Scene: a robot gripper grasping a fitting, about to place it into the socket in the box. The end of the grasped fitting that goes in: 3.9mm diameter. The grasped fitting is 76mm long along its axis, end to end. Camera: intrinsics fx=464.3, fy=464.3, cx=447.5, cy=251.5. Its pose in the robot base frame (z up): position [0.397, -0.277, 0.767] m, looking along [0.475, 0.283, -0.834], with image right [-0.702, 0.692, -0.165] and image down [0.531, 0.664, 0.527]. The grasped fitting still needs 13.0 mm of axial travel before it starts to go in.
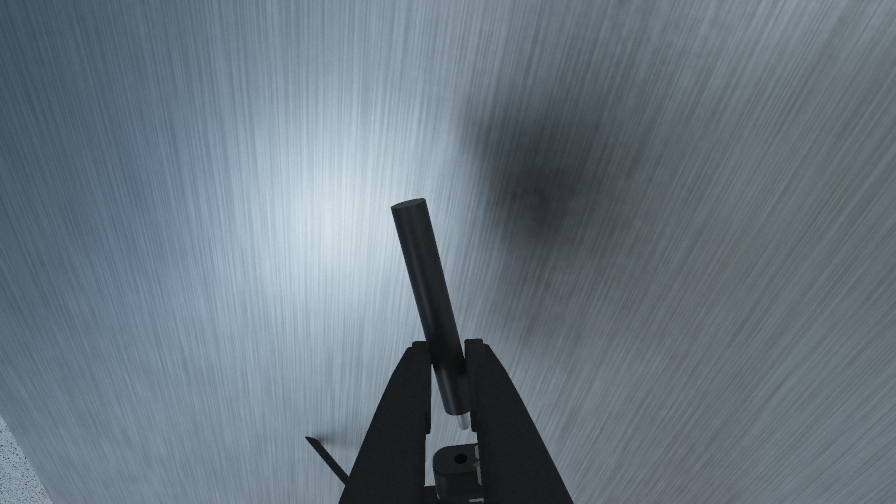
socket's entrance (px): x=460, y=458
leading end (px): x=465, y=426
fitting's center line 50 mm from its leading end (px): x=429, y=286
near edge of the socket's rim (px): x=461, y=463
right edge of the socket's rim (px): x=467, y=457
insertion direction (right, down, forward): [0.11, 0.93, 0.34]
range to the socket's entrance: 17.0 cm
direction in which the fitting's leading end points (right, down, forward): [0.22, 0.93, 0.28]
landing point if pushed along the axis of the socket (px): x=468, y=458
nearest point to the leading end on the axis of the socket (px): x=456, y=427
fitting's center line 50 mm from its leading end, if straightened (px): x=447, y=287

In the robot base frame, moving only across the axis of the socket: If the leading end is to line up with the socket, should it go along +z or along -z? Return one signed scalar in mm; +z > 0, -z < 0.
0.5

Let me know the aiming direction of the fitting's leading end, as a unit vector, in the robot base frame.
[0.47, 0.85, 0.22]

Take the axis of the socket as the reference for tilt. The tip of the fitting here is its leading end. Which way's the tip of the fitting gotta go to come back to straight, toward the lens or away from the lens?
Away

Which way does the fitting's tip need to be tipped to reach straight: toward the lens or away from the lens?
Away from the lens, by 4°.

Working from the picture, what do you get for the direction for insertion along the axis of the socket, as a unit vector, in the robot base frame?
[0.58, 0.79, 0.19]

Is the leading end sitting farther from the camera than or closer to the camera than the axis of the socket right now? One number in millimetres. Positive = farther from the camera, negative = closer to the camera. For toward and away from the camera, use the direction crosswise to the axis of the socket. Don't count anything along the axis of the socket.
-0.2

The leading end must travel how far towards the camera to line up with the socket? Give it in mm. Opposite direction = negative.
-0.2

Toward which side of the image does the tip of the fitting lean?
Right

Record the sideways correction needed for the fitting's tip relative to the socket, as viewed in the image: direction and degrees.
Left, 6°
